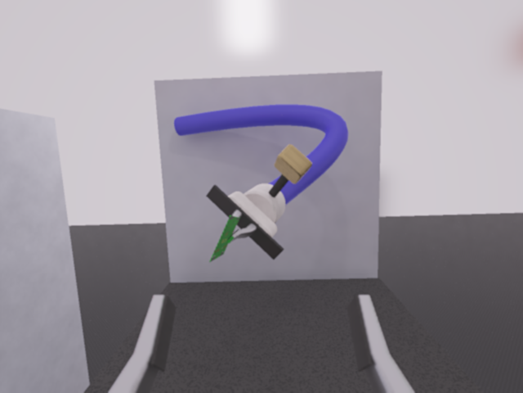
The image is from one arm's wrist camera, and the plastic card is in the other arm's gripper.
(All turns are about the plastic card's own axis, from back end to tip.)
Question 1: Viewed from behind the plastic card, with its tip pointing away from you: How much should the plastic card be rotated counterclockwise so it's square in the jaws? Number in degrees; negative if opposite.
19
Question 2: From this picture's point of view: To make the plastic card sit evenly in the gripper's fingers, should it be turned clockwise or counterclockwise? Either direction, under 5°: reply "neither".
Clockwise
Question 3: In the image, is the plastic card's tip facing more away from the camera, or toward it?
Toward
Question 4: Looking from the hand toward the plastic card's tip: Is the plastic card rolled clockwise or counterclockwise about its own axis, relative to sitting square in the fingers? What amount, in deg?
Clockwise, 19°
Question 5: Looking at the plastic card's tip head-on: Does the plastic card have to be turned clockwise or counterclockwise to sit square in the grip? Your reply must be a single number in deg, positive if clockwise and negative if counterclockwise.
19
